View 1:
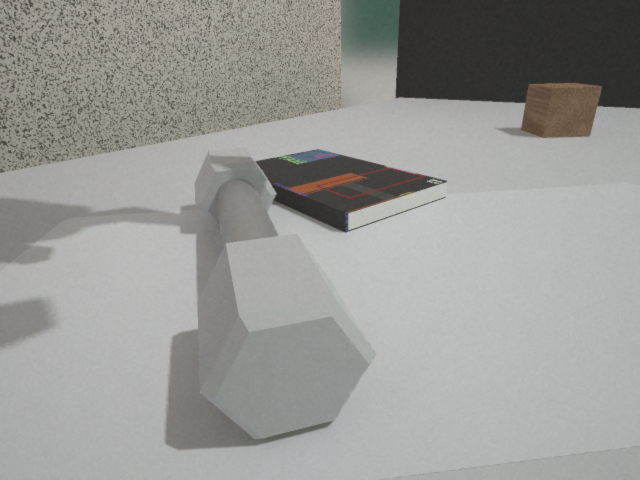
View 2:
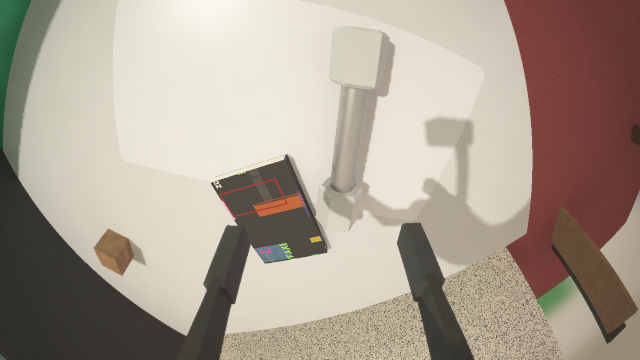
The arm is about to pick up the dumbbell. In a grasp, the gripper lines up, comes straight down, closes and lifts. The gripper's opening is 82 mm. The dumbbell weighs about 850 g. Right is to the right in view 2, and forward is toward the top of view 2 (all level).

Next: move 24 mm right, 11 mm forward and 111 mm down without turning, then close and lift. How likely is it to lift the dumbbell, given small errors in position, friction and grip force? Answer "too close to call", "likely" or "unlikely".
too close to call
